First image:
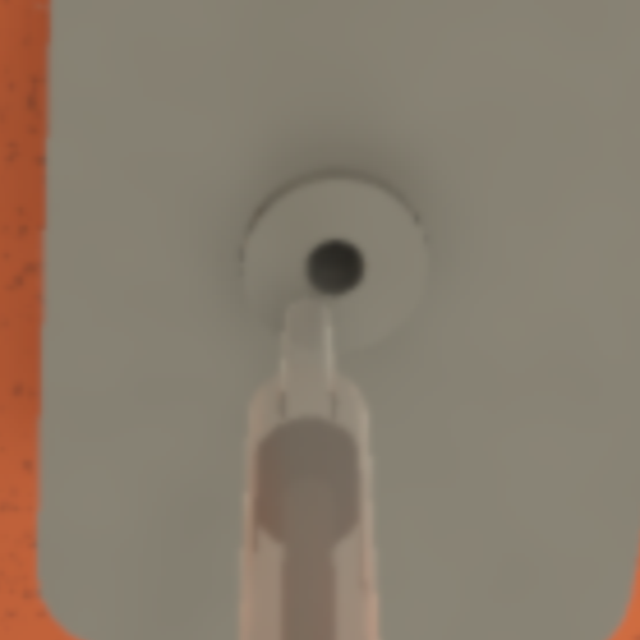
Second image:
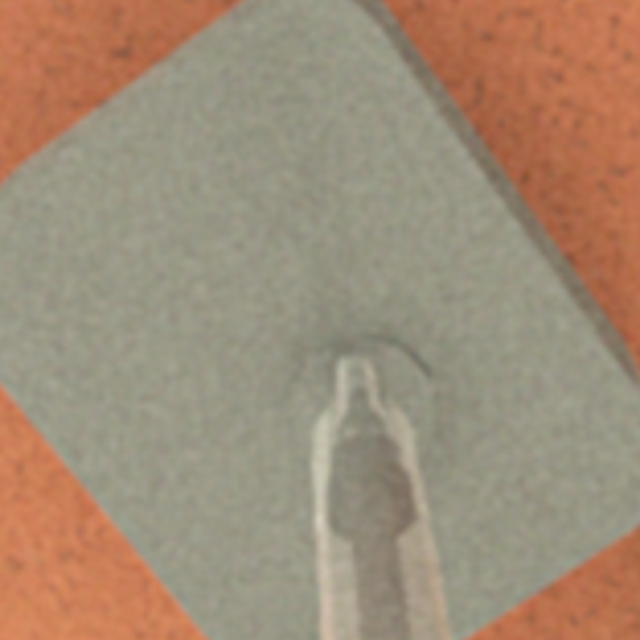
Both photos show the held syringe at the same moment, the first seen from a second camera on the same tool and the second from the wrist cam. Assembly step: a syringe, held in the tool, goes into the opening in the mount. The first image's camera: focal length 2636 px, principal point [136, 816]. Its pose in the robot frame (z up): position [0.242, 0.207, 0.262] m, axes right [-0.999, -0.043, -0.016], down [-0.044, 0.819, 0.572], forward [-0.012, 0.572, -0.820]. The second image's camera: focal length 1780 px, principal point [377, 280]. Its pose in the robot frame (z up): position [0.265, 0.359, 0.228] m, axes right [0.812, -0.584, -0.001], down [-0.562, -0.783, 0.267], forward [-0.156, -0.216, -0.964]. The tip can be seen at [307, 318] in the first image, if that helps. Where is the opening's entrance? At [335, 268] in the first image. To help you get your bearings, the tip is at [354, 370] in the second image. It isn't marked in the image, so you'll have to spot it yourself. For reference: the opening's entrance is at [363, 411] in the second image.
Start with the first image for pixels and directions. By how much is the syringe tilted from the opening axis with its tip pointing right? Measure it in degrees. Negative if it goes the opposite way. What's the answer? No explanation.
+2

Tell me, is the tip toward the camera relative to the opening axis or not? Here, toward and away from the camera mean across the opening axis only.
no

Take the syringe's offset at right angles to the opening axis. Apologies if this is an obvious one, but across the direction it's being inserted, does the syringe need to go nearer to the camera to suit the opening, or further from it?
nearer

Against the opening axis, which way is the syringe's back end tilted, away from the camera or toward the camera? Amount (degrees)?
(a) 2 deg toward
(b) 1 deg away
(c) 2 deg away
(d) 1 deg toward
a
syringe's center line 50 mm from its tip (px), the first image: [308, 568]
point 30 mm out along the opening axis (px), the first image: [351, 413]
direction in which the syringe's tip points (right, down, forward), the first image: [0.05, -0.54, 0.84]
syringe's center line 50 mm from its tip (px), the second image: [376, 554]
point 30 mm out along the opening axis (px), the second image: [361, 513]
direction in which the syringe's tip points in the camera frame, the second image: [-0.05, -0.27, 0.96]
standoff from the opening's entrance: 0.9 mm
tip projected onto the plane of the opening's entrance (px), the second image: [354, 368]
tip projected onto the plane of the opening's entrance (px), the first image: [307, 314]

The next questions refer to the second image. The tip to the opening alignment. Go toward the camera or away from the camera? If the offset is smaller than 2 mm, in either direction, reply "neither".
away

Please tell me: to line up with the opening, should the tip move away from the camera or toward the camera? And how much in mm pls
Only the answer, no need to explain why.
away, 5.1 mm
